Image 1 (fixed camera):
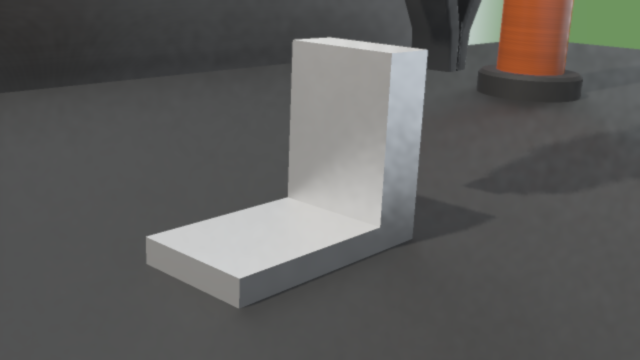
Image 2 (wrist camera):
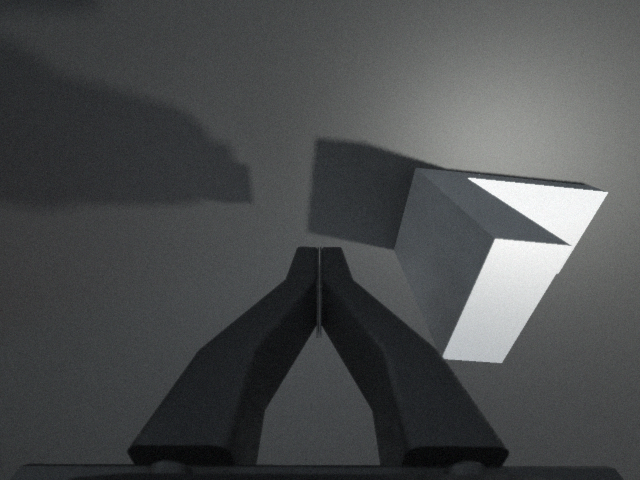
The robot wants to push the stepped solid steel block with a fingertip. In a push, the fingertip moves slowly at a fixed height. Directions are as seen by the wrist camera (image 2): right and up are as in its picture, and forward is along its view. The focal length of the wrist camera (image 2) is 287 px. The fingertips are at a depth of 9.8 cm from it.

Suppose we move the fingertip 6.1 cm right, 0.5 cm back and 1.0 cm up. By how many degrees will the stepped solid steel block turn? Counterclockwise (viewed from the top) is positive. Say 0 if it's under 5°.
-19

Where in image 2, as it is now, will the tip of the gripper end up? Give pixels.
(509, 243)

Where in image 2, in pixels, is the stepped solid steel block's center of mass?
(472, 240)

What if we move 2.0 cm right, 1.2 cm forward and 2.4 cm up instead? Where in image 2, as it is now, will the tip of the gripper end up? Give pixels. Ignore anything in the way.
(372, 203)

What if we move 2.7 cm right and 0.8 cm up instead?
(399, 246)

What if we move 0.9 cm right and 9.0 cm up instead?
(344, 6)

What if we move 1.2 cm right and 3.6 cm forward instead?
(344, 262)
